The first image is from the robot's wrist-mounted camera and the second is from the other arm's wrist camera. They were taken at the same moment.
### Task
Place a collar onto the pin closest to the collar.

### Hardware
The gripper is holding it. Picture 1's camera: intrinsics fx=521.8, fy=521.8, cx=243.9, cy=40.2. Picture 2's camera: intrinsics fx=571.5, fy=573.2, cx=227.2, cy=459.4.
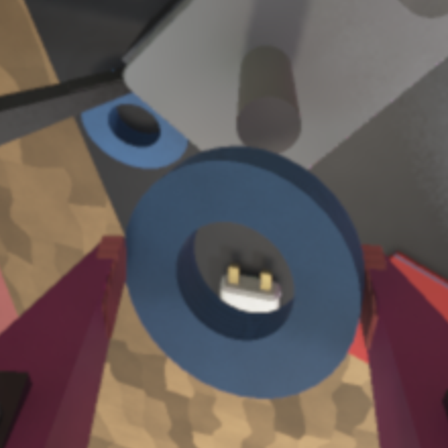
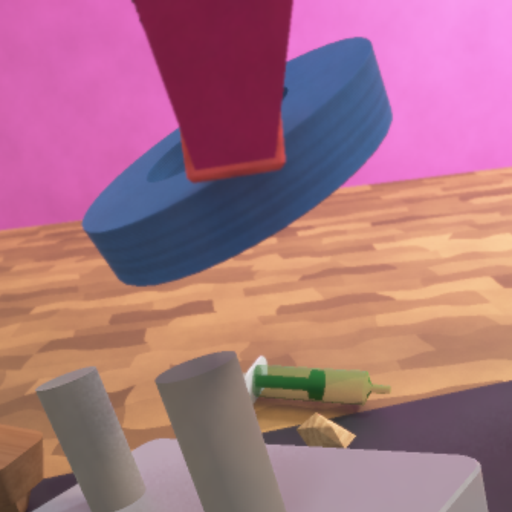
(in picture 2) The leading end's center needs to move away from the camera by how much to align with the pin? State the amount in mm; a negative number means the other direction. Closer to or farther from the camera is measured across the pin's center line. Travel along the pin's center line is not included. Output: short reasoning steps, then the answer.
Picture 2: leading end at (242, 191), pin at (195, 366)
Picture 1: leading end at (247, 257), pin at (268, 126)
Let g be the gap along the axis, d the offset away from picture 2's camera, and s the offset to the right in picture 2
s ≈ 22.3 mm
In picture 2 it looks 31.1 mm out along the axis: 0.98 g + 0.2 d - 0.02 s = 31.1
In picture 1 it looks -7.7 mm across the axis (right is positive): 1.0 d - 0.02 s = -7.7
Solving: g = 33.7 mm, d = -7.3 mm
=> 7.3
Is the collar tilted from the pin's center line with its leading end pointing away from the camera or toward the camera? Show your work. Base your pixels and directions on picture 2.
If it were straight, the collar would be seen about 92° from end-on
It's seen about 75° from end-on
Its back end leans 92 - 75 = 17° toward the camera, so its leading end points away from the camera
=> Away
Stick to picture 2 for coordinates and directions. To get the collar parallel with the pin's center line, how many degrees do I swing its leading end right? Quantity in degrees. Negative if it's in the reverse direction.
-12
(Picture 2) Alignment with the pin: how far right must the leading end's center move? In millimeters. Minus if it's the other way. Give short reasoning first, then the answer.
Leading end at (242, 191), pin at (195, 366)
Gap along the axis ≈ 33.5 mm
Pushed straight on, it lands at (285, 342)
Its miss has a component of 93.0 px right
Scale that way ≈ 4.18 px/mm
Offset = 93.0 / 4.18 = 22.2 mm
=> -22.2
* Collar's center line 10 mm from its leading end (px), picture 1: (235, 277)
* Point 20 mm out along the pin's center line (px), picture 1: (270, 160)
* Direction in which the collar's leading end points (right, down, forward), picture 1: [0.31, -0.13, 0.94]
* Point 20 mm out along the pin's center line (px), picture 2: (167, 286)
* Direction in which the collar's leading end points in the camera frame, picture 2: [0.48, 0.66, 0.59]
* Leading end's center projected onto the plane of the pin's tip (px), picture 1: (248, 185)
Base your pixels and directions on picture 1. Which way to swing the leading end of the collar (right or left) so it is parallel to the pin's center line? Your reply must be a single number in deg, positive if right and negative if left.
-17
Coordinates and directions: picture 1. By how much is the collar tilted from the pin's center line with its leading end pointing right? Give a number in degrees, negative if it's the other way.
17
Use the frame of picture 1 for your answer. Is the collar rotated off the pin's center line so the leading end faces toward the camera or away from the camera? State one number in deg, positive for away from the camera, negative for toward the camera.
13
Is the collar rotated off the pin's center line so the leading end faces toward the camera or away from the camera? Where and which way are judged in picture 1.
Away
